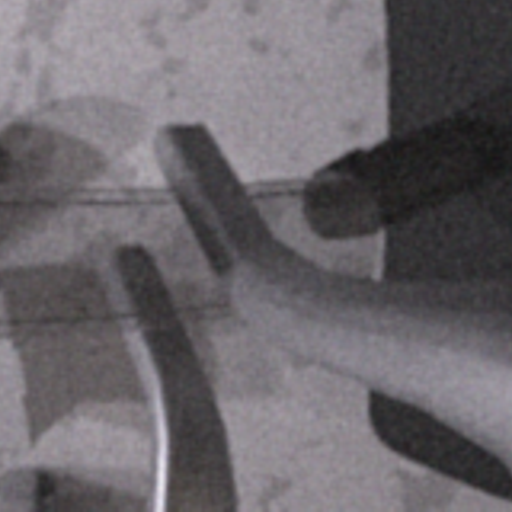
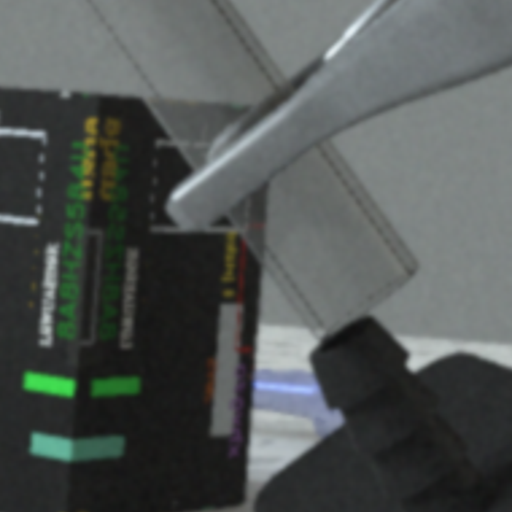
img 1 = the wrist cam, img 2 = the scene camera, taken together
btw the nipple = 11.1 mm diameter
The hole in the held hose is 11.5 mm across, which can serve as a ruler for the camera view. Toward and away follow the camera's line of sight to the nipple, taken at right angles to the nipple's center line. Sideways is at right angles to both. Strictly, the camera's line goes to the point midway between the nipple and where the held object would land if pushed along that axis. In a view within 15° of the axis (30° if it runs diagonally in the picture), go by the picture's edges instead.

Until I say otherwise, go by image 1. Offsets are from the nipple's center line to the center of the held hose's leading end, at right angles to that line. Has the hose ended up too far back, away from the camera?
No
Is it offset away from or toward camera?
Toward
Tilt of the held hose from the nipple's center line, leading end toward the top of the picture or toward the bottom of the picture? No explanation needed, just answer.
Down
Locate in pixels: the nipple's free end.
(325, 205)
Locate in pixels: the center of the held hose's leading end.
(338, 236)
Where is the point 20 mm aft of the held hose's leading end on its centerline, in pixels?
(189, 255)
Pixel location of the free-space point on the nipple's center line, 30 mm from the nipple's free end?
(94, 266)
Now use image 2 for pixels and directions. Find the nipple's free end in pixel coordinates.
(340, 337)
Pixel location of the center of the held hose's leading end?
(369, 304)
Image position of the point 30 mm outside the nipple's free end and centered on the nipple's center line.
(195, 113)
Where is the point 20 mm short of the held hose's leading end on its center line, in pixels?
(264, 157)
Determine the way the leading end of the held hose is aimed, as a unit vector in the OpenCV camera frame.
[0.58, 0.81, -0.02]
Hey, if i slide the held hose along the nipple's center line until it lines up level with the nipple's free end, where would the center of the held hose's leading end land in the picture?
(378, 317)
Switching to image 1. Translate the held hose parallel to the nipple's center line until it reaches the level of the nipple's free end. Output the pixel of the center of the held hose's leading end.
(350, 231)
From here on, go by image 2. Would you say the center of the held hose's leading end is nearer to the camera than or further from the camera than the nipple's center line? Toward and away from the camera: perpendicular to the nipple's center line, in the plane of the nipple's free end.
Nearer
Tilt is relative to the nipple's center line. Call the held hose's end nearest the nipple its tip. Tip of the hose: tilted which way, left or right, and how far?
3° to the right
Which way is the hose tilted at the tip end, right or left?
Right
